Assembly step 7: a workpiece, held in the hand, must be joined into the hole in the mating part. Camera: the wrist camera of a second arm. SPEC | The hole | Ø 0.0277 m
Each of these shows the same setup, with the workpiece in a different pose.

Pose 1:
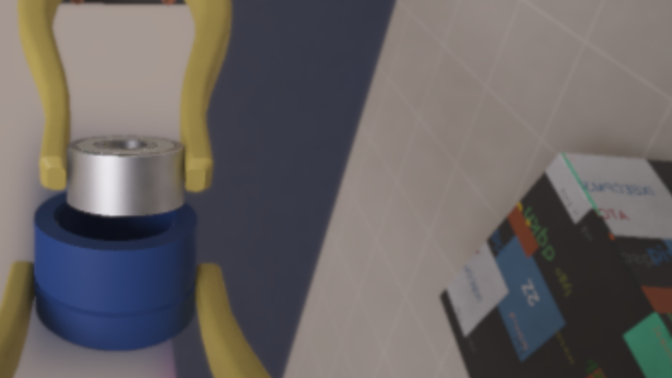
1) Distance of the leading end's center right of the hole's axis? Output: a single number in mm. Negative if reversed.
2.4
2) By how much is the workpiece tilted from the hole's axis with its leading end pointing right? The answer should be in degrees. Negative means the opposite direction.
0.5
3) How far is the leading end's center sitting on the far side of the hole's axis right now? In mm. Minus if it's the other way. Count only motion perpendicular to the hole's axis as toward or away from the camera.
-1.4
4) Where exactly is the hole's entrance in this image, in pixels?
x=115, y=214
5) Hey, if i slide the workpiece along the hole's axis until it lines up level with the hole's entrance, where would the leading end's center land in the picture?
x=125, y=216

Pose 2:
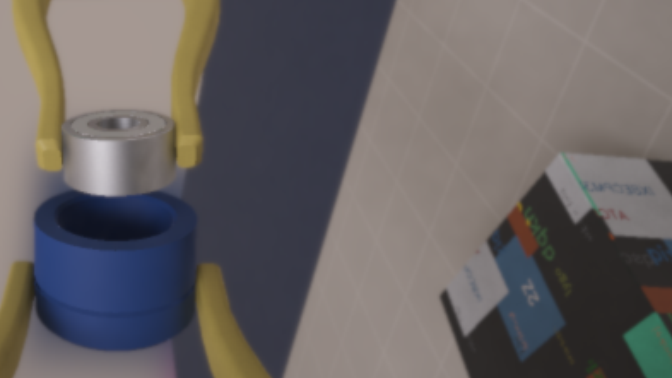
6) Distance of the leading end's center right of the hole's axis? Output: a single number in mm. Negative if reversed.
1.1
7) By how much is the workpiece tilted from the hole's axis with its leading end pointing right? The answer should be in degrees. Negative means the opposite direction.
2.3
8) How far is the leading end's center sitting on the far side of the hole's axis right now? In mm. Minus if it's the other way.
5.5
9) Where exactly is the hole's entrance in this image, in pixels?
x=115, y=214
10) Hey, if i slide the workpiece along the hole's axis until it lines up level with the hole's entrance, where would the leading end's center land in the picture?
x=119, y=205
